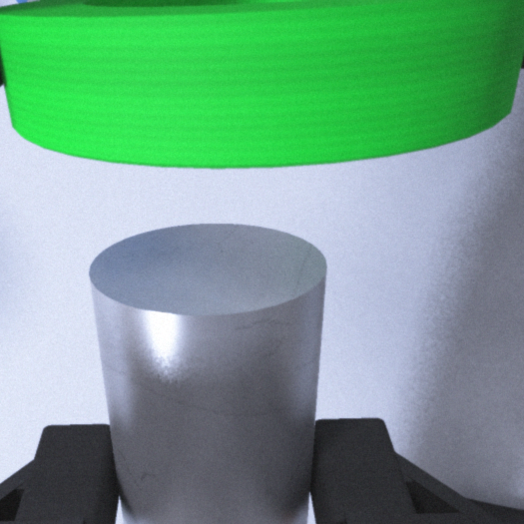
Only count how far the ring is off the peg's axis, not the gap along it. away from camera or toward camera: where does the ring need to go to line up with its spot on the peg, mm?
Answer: away from camera, 7.1 mm
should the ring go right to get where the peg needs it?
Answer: no
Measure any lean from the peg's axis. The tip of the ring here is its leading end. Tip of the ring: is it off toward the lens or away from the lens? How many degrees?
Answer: Away from the lens, 2°
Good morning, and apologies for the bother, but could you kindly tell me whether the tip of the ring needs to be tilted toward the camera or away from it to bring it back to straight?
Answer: Toward
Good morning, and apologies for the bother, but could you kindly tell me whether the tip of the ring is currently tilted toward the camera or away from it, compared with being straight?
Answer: Away
